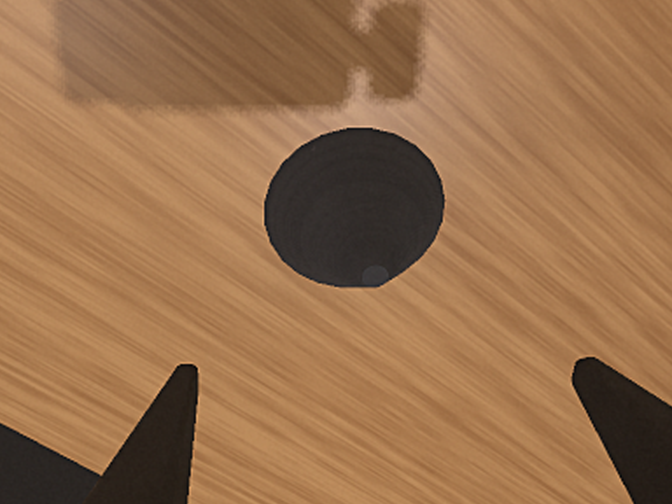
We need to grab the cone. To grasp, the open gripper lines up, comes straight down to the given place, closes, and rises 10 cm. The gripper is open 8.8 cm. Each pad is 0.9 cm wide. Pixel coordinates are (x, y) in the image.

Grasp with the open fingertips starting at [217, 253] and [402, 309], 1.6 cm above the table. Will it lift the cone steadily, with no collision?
No.
